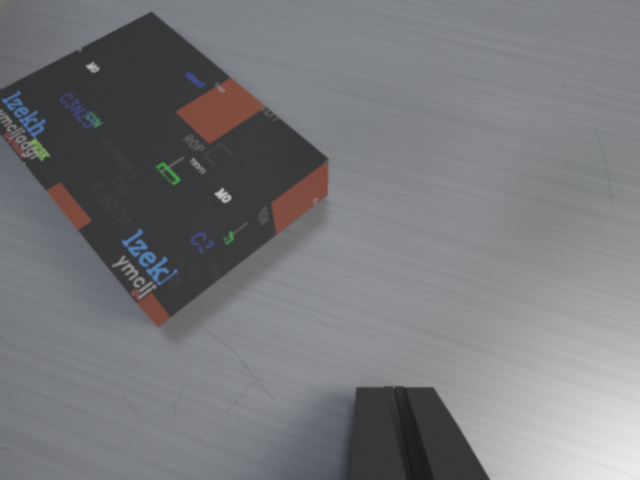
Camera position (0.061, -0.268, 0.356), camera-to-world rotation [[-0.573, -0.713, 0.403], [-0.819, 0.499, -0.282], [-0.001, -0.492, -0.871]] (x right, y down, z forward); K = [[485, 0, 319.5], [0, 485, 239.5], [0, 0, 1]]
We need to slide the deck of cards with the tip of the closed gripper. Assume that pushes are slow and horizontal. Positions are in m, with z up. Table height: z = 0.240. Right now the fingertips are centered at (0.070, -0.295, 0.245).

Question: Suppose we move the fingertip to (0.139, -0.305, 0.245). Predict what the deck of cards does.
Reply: It slides, and turns counterclockwise by about 15° (seen from above).
